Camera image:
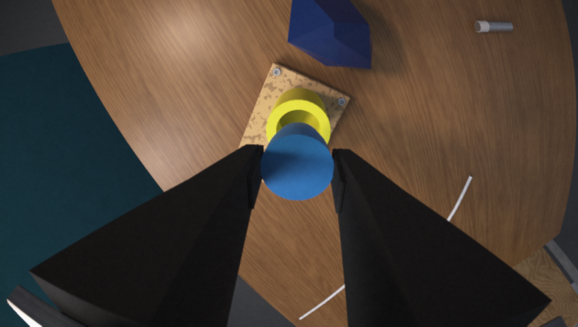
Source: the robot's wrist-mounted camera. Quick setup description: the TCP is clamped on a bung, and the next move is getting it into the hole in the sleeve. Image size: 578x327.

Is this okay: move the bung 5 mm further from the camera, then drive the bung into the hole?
Yes. It's already straight, so go ahead.
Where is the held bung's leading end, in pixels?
(298, 144)
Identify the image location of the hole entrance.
(298, 131)
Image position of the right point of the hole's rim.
(321, 132)
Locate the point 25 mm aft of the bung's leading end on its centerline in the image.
(297, 167)
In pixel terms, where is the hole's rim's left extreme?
(275, 130)
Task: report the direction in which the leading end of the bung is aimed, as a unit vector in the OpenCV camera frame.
[0.05, -0.44, 0.89]
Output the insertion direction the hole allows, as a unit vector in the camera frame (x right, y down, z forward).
[0.05, -0.44, 0.89]
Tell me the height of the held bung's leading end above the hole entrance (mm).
34 mm
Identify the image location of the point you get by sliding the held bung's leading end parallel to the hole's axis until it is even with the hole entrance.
(299, 124)
